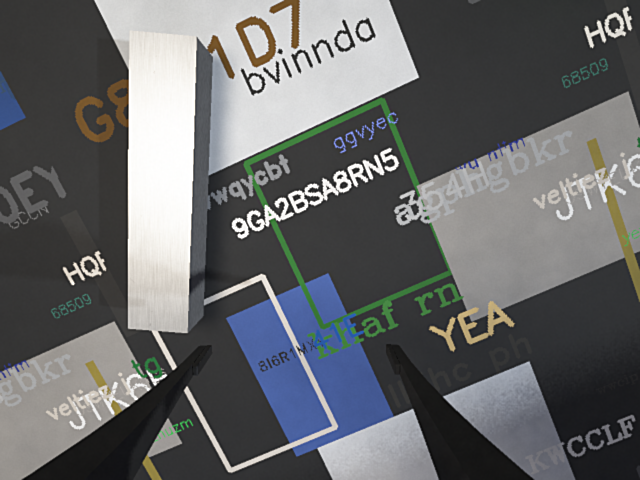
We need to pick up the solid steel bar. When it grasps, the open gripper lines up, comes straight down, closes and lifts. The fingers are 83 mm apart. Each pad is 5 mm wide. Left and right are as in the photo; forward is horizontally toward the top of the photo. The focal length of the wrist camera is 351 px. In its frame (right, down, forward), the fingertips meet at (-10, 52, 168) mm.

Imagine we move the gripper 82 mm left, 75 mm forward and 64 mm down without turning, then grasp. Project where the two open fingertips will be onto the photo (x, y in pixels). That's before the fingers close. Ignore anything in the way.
(108, 190) and (240, 189)

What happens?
It's held firmly, and lifts cleanly.
